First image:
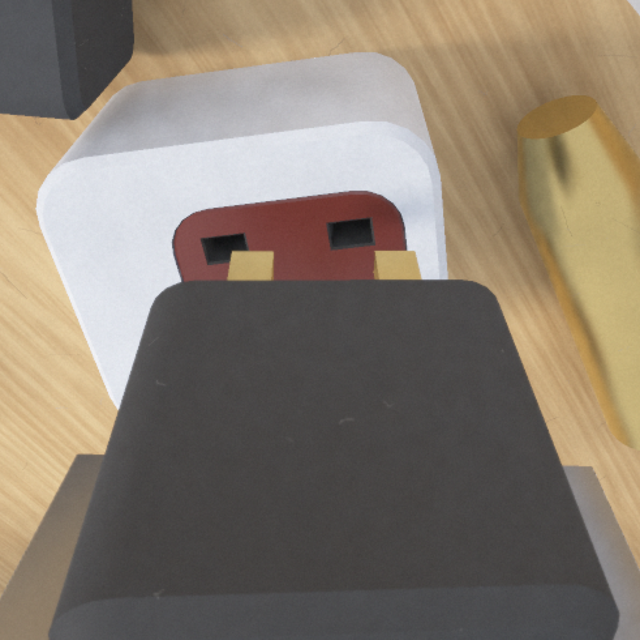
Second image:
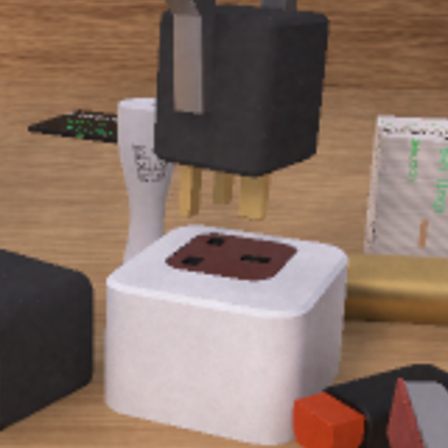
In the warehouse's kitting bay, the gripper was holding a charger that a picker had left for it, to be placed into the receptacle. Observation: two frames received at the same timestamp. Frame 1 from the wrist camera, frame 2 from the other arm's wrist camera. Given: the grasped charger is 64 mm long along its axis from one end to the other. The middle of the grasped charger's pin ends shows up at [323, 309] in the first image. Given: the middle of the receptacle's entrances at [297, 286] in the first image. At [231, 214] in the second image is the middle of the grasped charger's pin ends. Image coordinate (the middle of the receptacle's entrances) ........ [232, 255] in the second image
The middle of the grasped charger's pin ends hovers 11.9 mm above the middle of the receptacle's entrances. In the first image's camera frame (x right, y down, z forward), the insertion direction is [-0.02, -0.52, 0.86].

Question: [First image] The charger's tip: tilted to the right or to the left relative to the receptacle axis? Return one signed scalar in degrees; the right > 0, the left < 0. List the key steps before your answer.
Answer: Tip at [323, 309]
50 mm back along its center line: [333, 596]
If it were straight, that would be at [314, 594]
The difference has a component of 18.8 px to the right
At about 9.63 px/mm, that's 18.8 / 9.63 = 2.0 mm
Its back end leans asin(2.0 / 50) = 2° that way, so its tip points to the left
=> -2

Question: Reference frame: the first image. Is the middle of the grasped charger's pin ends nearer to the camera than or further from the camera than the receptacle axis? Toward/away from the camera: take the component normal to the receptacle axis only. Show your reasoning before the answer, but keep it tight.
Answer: The first image: tip at [323, 309], receptacle at [297, 286]
The second image: tip at [231, 214], receptacle at [232, 255]
Let g be the gap along the axis, d the offset away from the first image's camera, and s the offset to the right in the first image
s ≈ 4.7 mm
In the first image it looks 3.3 mm out along the axis: 0.56 g + 0.83 d - 0.03 s = 3.3
In the second image it looks 13.2 mm out along the axis: 0.95 g - 0.16 d + 0.28 s = 13.2
Solving: g = 11.9 mm, d = -3.9 mm
=> Nearer

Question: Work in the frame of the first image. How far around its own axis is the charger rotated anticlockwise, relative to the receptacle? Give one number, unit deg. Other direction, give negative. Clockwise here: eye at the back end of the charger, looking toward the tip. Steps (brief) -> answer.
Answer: Across its tip, its midline runs from [236, 309] to [409, 308]
Matched to the receptacle, that would run from [238, 321] to [409, 297]
So it's rolled about 9° clockwise
=> -9

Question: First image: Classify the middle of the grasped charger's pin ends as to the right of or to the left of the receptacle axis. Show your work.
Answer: Tip at [323, 309], receptacle at [297, 286]
Gap along the axis ≈ 11.9 mm
Pushed straight in, it lands at [324, 269]
Its miss has a component of 26.1 px to the right
Scale that way ≈ 5.58 px/mm
Offset = 26.1 / 5.58 = 4.7 mm
=> Right
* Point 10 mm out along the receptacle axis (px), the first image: [294, 320]
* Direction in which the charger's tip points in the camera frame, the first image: [-0.05, -0.52, 0.85]
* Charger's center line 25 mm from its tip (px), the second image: [237, 137]
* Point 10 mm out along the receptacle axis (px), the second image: [234, 225]
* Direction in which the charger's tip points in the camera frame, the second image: [-0.05, 0.95, 0.29]
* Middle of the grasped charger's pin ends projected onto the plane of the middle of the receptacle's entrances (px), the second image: [229, 249]

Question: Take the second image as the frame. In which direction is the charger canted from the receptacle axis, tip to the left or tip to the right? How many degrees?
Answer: 1° left

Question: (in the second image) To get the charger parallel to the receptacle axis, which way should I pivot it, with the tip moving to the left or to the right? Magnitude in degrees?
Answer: 1° right
